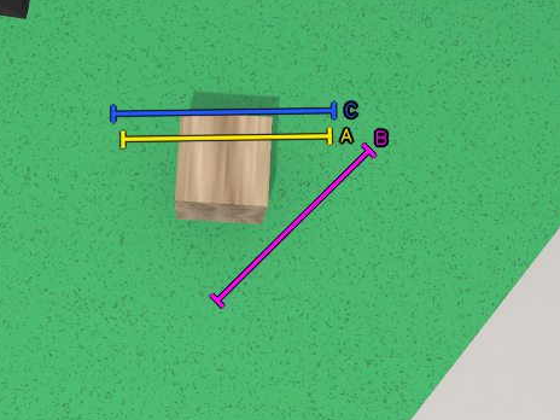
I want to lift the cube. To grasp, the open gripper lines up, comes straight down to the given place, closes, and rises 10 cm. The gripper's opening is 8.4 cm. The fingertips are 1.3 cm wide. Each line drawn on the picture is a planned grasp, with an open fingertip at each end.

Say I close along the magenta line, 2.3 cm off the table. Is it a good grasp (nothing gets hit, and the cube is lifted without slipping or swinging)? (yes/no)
no
